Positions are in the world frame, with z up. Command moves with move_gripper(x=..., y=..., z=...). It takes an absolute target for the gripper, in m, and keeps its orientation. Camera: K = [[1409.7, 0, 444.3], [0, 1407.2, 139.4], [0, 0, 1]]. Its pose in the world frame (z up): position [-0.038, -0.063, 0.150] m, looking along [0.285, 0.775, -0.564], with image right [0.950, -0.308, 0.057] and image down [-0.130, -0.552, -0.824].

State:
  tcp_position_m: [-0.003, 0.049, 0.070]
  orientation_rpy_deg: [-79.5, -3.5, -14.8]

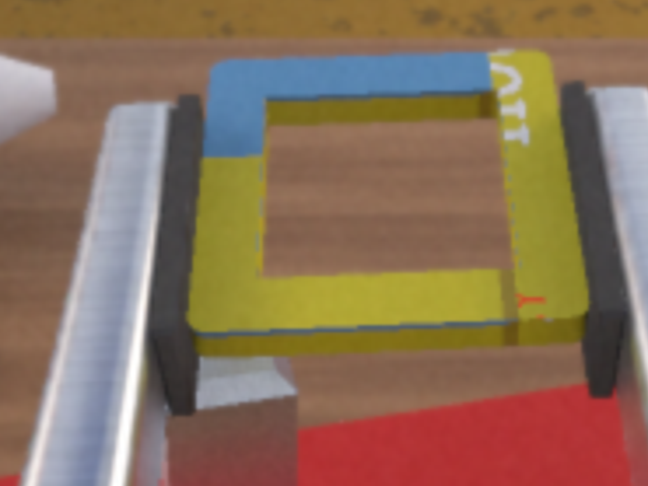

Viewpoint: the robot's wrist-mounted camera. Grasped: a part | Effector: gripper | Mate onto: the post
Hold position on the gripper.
move_gripper(x=-0.003, y=0.049, z=0.070)
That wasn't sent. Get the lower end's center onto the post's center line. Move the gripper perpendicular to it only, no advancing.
move_gripper(x=-0.019, y=0.052, z=0.070)
